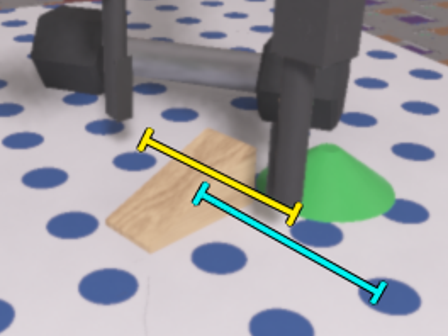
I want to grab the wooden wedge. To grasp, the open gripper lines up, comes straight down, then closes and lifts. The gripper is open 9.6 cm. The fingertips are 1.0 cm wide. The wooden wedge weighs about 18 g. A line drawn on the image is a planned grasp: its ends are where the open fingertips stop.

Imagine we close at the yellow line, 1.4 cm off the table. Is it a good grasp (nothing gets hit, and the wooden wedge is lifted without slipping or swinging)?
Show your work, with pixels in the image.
Open fingertips: [145, 139] and [294, 214]
Way in: clear.
The fingers overlap it by 1.3 cm from their tips.
Width at the pads: 2.9 cm
Once gripped, the pads press on it head-on.
Weight: about 18 g
Center of mass: [195, 188], 1.1 cm horizontally from the middle of where it's gripped
The pads can hold that.
Answer: Yes
